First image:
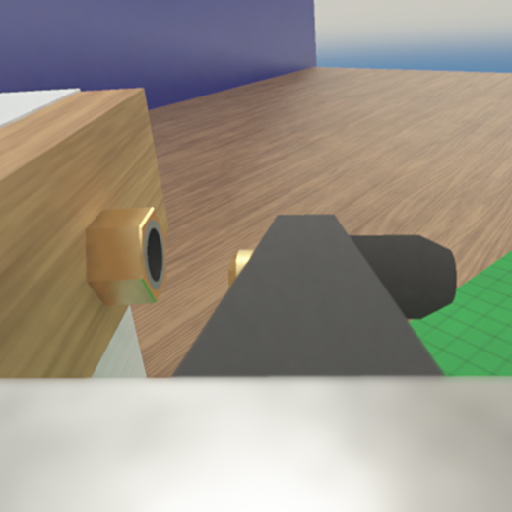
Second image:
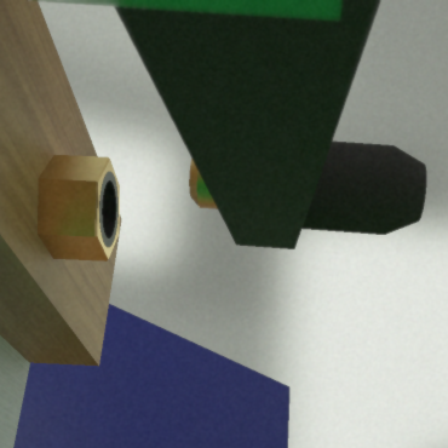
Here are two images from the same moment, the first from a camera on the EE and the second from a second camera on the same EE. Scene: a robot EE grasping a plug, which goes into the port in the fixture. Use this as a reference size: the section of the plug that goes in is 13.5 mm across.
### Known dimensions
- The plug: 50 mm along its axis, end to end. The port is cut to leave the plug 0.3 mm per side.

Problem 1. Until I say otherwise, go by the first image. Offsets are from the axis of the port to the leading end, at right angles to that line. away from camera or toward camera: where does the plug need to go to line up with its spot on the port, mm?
away from camera, 14 mm
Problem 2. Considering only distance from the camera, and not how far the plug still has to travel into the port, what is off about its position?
It is too close to the camera
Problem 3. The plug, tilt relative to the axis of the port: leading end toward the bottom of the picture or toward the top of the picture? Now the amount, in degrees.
Up, 2°
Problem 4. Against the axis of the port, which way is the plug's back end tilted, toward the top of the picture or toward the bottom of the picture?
Down
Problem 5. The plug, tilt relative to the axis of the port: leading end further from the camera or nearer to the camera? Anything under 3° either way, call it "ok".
ok
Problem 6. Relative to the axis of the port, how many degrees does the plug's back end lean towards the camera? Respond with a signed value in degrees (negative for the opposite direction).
0
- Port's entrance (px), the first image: (155, 254)
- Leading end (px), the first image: (231, 278)
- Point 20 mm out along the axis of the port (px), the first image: (231, 250)
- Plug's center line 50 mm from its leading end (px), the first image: (448, 276)
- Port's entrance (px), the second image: (109, 209)
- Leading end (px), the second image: (192, 176)
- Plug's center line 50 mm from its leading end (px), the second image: (420, 192)
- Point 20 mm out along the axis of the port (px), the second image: (191, 213)
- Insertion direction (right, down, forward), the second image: [-1.00, -0.05, 0.01]
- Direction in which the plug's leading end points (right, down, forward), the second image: [-1.00, -0.08, 0.03]
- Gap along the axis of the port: 22 mm
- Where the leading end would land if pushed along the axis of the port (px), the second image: (95, 172)
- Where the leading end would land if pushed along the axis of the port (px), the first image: (138, 283)
